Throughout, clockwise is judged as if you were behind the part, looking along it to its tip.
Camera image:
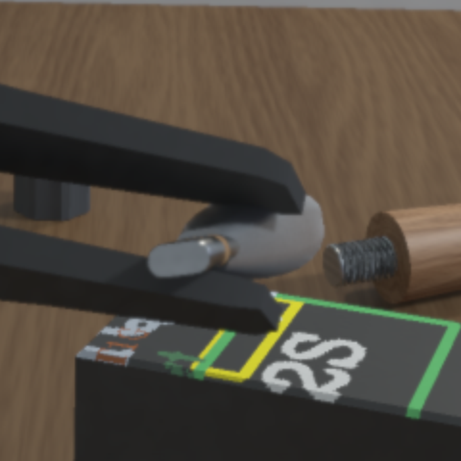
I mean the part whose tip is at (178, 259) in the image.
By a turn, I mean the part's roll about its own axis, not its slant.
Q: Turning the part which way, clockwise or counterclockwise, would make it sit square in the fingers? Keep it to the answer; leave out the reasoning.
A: Counterclockwise

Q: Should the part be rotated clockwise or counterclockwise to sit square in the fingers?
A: Counterclockwise
